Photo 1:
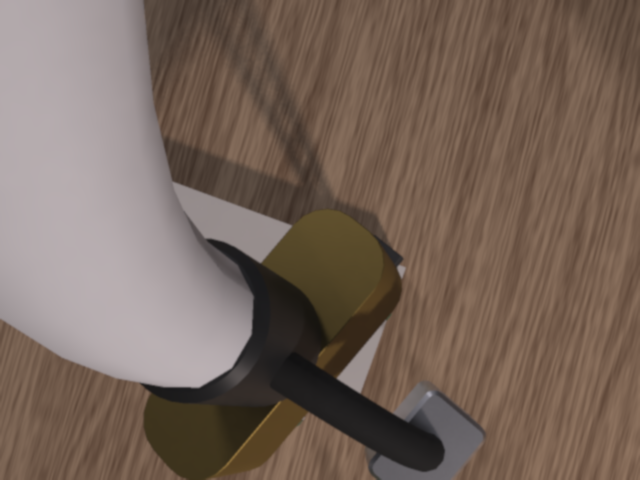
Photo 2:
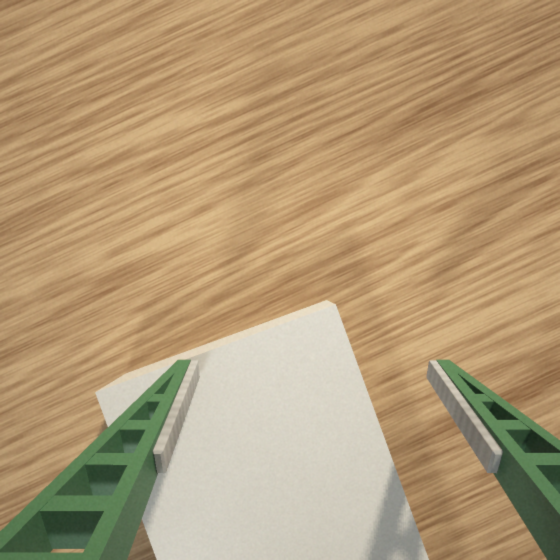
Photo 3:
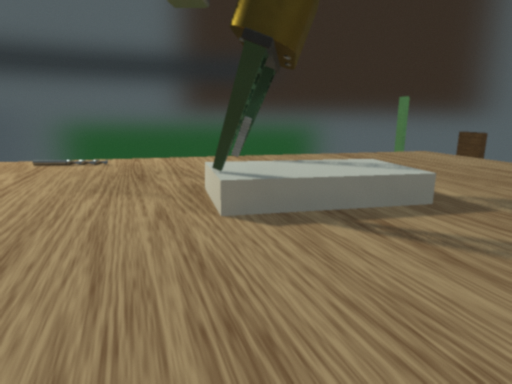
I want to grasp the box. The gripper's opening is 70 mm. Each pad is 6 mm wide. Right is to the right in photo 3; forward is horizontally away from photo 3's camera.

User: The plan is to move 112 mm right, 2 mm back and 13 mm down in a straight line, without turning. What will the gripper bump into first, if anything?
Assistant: The box
